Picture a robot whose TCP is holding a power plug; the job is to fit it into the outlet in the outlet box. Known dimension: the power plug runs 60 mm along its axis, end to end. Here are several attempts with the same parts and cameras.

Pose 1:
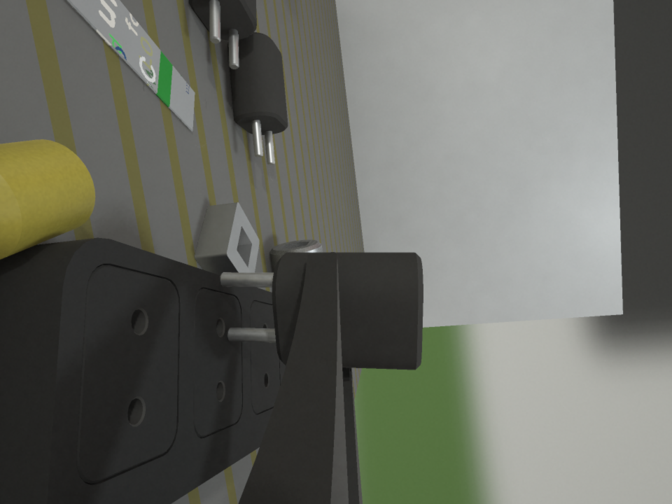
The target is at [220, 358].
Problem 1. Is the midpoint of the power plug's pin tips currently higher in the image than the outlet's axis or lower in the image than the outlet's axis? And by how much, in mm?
higher, 15.5 mm
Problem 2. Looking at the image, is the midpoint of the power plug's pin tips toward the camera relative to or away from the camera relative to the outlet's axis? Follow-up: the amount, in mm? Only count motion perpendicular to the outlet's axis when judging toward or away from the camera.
away, 1.2 mm
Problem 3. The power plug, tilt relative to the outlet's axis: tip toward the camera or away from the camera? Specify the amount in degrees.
toward, 4°
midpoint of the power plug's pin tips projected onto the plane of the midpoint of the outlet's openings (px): [221, 307]

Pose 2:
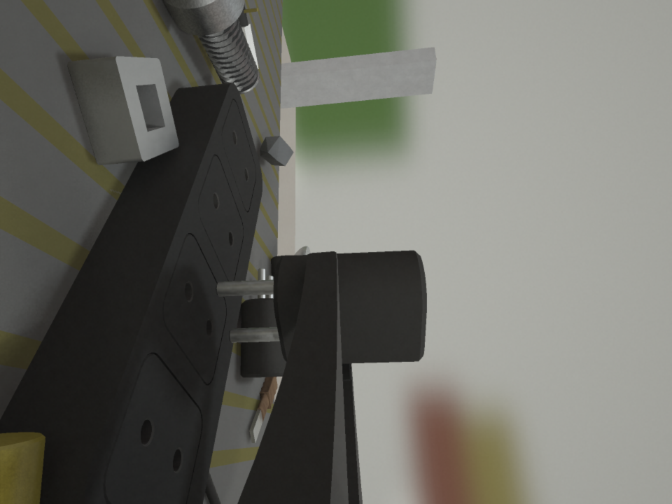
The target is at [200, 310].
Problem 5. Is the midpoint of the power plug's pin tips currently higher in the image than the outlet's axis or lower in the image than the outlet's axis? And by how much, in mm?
lower, 1.3 mm
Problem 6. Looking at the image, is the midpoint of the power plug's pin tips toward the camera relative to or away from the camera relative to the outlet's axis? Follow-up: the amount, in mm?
away, 1.7 mm
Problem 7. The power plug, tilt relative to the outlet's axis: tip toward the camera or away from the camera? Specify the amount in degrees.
toward, 2°
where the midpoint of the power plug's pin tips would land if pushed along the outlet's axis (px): [202, 314]

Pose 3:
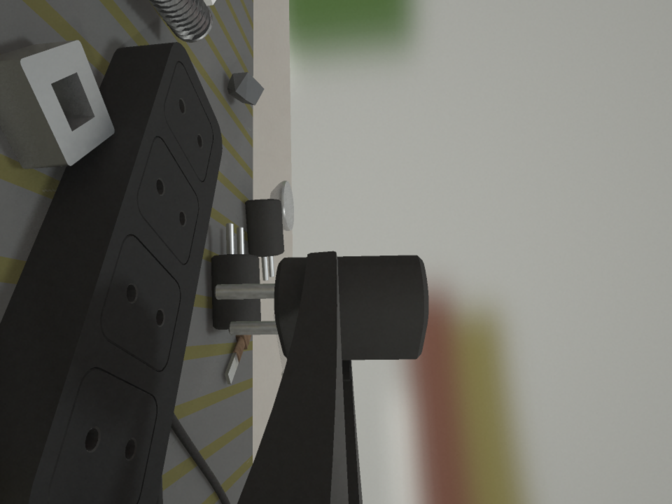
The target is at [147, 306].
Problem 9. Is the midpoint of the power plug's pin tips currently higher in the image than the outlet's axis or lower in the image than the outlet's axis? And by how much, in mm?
lower, 2.4 mm
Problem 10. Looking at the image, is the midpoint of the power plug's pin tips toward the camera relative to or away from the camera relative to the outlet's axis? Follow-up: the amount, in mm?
toward, 1.7 mm
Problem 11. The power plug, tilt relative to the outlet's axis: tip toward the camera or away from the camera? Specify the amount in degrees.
toward, 4°
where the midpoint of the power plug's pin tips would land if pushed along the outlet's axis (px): [144, 314]

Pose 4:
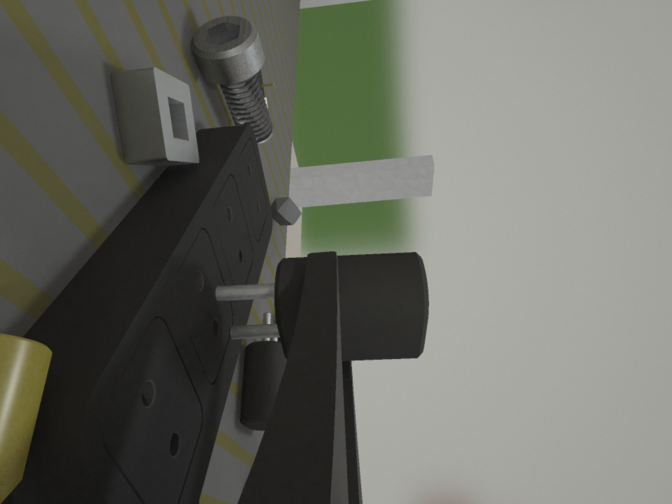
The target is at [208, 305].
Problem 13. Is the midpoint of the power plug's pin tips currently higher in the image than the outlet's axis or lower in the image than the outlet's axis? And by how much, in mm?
lower, 2.9 mm
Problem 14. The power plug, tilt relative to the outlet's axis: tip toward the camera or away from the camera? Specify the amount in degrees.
toward, 3°
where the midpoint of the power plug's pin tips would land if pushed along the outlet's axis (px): [208, 315]

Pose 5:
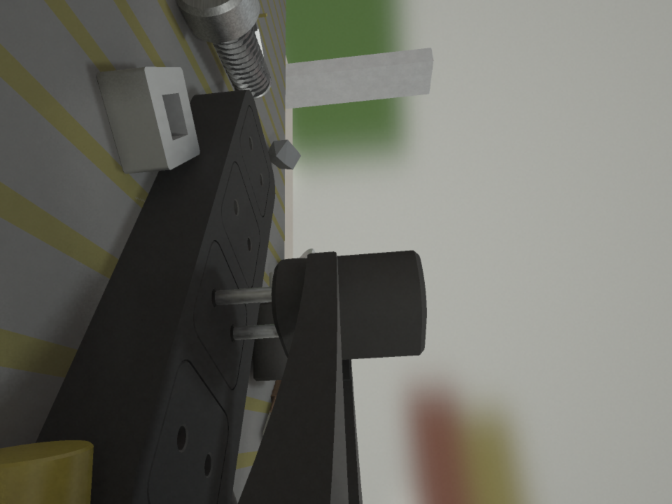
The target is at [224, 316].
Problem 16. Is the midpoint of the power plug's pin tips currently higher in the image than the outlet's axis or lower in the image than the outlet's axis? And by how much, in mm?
0.0 mm
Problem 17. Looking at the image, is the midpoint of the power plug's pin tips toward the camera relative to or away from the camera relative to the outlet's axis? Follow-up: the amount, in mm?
0.0 mm
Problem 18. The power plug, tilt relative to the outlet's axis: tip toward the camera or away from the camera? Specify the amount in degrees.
0°
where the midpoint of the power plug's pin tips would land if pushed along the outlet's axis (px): [224, 316]

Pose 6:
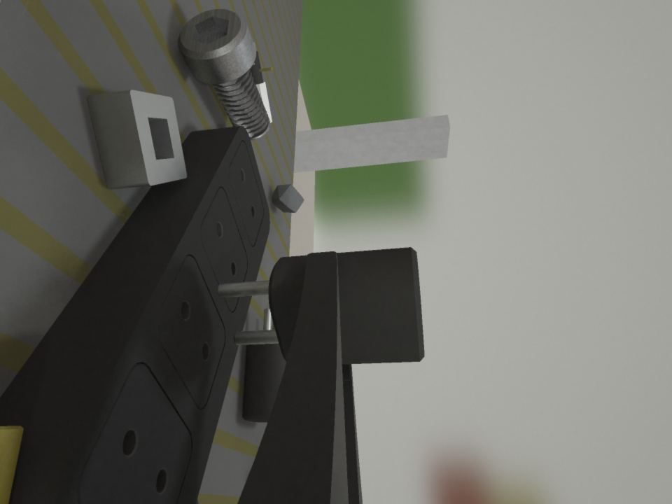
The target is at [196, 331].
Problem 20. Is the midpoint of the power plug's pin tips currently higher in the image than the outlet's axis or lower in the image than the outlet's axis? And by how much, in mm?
higher, 4.5 mm
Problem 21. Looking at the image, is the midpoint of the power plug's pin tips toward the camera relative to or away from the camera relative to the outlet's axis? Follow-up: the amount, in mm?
away, 3.9 mm
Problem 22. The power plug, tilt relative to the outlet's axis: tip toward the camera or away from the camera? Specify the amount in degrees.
away, 3°
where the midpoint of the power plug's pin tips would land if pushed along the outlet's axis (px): [201, 316]

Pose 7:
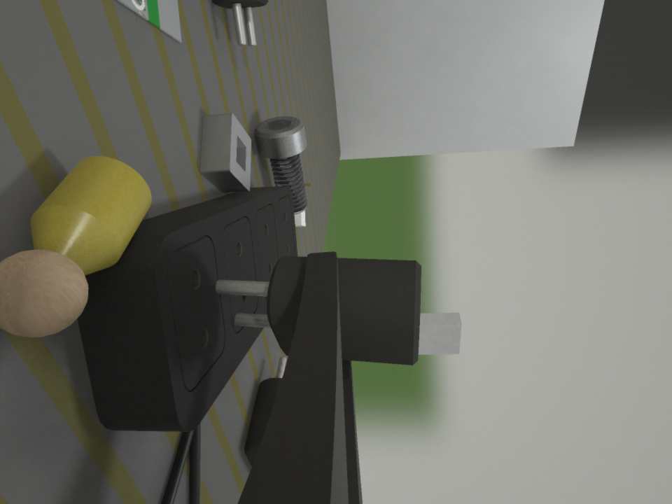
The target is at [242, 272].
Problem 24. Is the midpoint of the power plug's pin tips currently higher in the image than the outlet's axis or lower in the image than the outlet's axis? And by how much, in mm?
lower, 10.9 mm
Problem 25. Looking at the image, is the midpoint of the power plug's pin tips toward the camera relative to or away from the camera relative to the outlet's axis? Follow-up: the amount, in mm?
toward, 31.8 mm
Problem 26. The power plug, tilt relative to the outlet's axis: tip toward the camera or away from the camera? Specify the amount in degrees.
away, 3°
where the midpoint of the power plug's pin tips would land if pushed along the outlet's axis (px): [209, 304]

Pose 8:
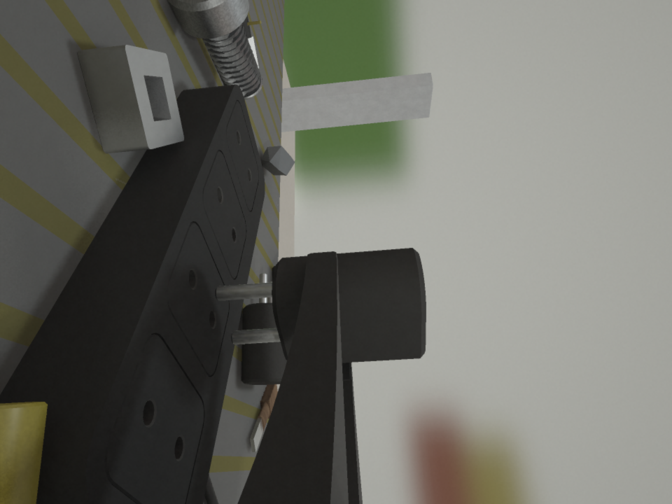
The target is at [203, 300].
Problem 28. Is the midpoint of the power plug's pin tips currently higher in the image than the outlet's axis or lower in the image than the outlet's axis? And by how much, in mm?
lower, 5.5 mm
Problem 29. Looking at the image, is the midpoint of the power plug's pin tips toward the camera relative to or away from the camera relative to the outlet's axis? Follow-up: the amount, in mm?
away, 3.7 mm
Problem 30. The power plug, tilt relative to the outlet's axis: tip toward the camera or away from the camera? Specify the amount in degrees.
0°
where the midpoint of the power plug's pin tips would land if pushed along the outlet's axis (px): [208, 317]
